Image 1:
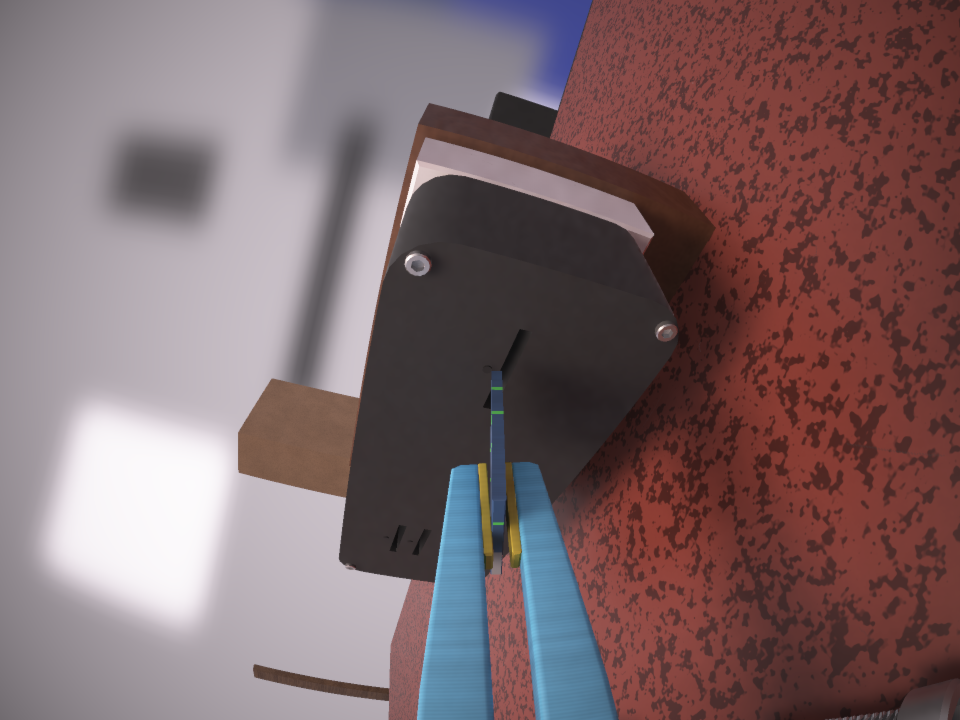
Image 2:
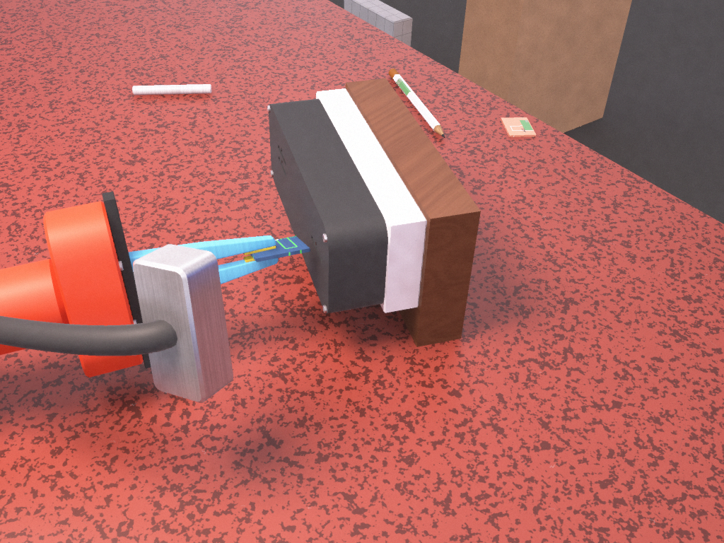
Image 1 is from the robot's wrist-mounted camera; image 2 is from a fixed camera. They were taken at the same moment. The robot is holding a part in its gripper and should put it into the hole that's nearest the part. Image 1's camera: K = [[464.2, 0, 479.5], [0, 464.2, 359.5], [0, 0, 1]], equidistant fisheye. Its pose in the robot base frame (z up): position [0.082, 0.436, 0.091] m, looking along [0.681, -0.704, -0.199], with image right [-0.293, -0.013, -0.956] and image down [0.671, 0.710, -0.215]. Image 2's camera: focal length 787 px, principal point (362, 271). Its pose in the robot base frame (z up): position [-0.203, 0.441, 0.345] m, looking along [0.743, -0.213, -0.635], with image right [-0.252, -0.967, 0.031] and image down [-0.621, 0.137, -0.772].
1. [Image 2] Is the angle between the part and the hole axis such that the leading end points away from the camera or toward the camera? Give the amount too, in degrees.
away, 7 deg
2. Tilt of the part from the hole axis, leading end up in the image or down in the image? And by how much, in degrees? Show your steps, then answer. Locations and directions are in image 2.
Leading end at (303, 243)
20 mm back along its center line: (270, 249)
If it were straight, that would be at (269, 248)
The difference has a component of 1.2 px down in the image
At about 1.74 px/mm, that's 1.2 / 1.74 = 0.7 mm
Its tail end leans asin(0.7 / 20) = 2° that way, so its leading end points up in the image
So: up, 2 deg
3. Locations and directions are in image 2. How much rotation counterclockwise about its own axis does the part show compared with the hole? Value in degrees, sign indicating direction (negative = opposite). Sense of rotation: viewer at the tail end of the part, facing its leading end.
18
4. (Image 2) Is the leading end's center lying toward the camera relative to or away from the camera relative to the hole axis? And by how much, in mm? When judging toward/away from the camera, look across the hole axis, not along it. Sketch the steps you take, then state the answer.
Image 2: leading end at (303, 243), hole at (316, 248)
Image 1: leading end at (495, 414), hole at (505, 372)
Let g be the gap along the axis, d the offset away from image 2's camera, and s the offset downward in image 2
s ≈ -4.3 mm
In image 2 it looks 7.2 mm out along the axis: 0.98 g + 0.19 d = 7.2
In image 1 it looks 8.9 mm out along the axis: 0.7 g + 0.68 d - 0.21 s = 8.9
Solving: g = 6.3 mm, d = 5.2 mm
So: away, 5.2 mm
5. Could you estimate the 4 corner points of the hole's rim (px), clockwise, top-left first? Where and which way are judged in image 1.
(519, 328), (532, 332), (493, 409), (482, 407)
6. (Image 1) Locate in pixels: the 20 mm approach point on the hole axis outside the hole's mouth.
(509, 448)
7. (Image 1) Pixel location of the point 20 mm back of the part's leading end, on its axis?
(496, 487)
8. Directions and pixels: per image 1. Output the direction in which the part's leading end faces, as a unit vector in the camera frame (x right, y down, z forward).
[0.01, -0.58, 0.81]
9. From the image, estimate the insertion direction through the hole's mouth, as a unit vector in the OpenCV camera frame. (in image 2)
[0.96, -0.16, 0.24]
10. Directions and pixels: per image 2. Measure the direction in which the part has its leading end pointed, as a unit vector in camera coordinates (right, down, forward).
[0.91, -0.19, 0.36]
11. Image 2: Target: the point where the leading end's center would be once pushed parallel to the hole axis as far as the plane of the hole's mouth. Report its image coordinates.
(313, 241)
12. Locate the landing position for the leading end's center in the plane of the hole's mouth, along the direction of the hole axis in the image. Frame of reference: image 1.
(495, 393)
